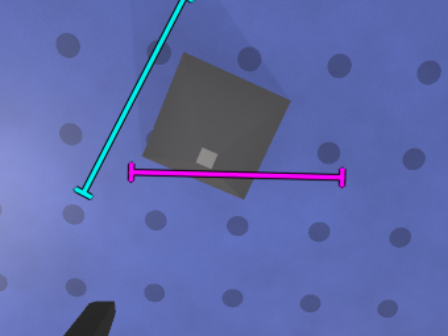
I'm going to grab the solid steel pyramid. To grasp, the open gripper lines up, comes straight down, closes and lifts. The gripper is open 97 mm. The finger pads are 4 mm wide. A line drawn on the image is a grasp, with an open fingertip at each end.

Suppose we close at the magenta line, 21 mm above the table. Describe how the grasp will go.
It slips out as the fingers close.
